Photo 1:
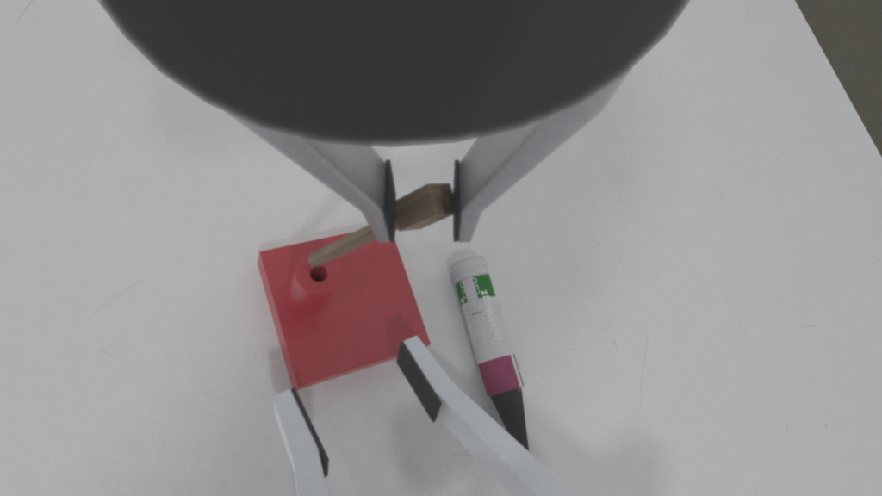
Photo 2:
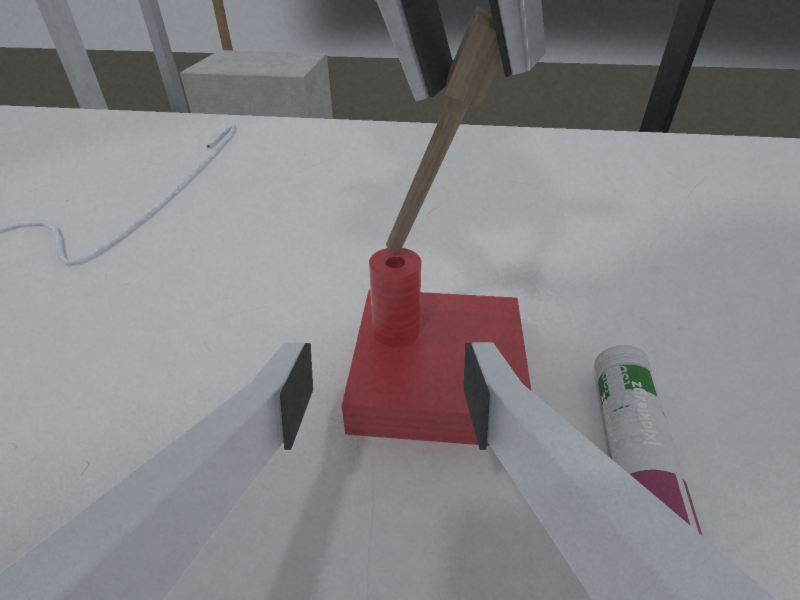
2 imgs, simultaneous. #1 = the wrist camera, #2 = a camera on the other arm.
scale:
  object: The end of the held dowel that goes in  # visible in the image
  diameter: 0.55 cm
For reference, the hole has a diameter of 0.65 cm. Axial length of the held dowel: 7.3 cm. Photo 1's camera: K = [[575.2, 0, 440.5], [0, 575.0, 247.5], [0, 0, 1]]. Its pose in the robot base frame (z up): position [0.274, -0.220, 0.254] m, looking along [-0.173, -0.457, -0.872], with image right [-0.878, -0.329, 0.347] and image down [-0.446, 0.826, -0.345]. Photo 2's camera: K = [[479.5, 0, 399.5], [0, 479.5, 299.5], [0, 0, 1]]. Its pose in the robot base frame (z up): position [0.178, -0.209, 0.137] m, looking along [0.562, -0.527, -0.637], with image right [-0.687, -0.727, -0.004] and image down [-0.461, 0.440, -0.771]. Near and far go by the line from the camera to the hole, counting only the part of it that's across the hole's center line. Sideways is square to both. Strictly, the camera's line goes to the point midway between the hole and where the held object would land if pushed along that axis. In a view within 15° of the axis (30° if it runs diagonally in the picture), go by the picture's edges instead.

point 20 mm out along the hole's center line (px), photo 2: [394, 206]
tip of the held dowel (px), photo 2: [393, 247]
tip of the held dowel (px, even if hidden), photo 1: [313, 260]
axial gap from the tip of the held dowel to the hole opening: 2 mm
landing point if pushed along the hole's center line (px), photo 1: [312, 262]
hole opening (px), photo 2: [395, 261]
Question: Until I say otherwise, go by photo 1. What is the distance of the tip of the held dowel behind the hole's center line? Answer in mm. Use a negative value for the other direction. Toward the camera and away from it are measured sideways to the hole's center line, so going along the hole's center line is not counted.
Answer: 3
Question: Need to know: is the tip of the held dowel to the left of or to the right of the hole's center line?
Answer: left
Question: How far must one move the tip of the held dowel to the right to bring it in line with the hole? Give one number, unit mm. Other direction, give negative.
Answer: 4
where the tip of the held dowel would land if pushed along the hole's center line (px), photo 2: [393, 253]
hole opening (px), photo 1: [318, 273]
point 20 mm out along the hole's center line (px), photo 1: [328, 255]
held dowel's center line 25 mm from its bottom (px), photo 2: [419, 189]
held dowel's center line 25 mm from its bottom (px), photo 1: [350, 242]
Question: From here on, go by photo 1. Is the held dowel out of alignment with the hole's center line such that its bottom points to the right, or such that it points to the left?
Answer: left
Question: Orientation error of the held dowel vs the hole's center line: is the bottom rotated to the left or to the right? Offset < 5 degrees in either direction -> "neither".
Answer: left
